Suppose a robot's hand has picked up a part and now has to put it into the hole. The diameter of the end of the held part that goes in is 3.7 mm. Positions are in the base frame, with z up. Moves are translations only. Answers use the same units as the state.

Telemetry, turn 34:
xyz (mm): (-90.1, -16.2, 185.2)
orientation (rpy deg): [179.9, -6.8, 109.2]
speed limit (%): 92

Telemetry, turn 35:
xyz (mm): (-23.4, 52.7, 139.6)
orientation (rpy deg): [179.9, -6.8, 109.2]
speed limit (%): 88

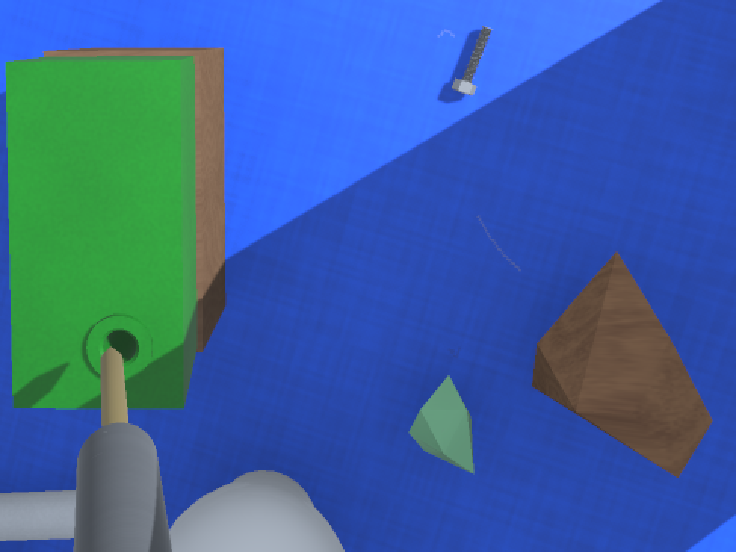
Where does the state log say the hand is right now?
(-23.4, 52.7, 139.6)
